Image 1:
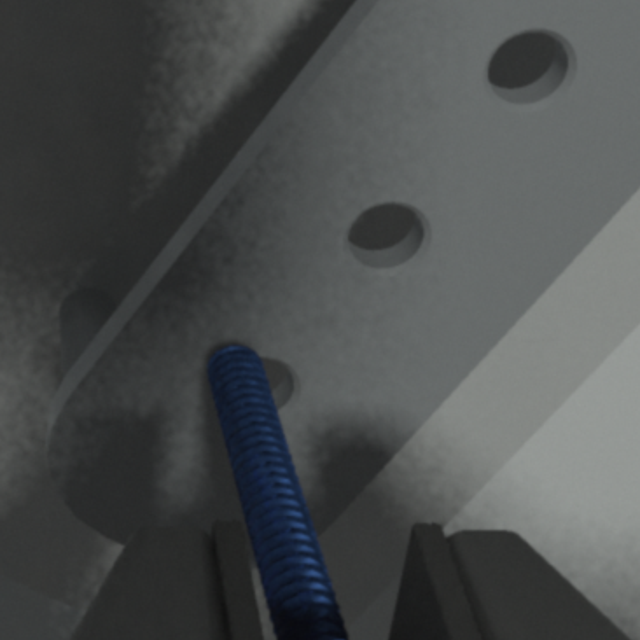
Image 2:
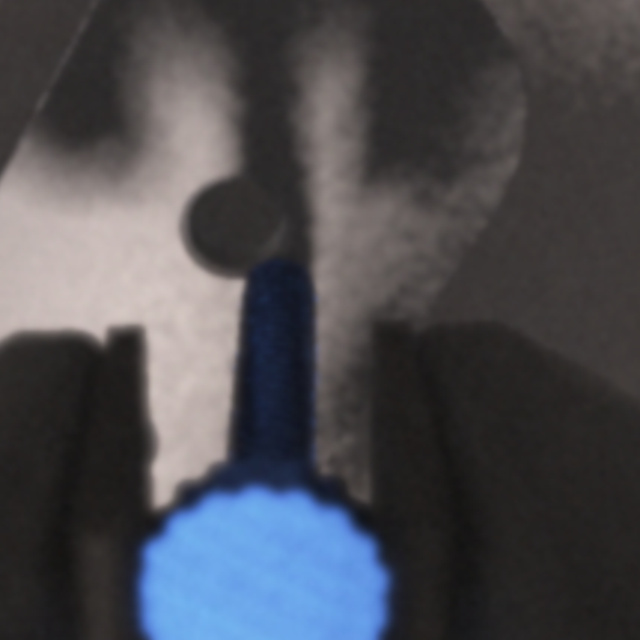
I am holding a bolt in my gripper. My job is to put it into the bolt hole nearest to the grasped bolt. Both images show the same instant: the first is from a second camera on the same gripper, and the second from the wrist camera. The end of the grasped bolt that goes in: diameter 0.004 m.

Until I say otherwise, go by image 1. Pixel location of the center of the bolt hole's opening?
(259,391)
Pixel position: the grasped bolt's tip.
(233,365)
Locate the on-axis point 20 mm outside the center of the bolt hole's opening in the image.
(315,608)
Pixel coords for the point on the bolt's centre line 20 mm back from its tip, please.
(298,592)
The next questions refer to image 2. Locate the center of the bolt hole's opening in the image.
(235,227)
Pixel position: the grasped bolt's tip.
(279,290)
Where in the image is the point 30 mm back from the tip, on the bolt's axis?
(262,597)
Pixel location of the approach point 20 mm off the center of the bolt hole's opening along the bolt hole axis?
(234,407)
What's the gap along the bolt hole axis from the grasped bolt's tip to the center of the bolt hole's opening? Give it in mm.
1 mm
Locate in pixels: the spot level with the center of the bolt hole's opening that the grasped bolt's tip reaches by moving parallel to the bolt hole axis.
(279,280)
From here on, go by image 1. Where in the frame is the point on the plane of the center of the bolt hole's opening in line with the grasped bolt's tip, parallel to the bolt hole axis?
(231,355)
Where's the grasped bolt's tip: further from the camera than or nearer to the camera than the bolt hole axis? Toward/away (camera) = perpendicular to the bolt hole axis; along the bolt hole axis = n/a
nearer
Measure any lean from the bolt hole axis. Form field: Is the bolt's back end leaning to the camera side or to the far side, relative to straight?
The back end leans 2° to the far side.
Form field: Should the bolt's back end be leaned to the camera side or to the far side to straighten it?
The back end should be leaned 2° to the camera side.
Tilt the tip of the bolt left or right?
Right
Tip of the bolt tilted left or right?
Left
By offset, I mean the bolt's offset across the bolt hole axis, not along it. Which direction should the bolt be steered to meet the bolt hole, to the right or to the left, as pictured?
It should be steered to the right.
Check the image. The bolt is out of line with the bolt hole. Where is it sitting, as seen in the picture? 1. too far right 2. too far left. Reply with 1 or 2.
2
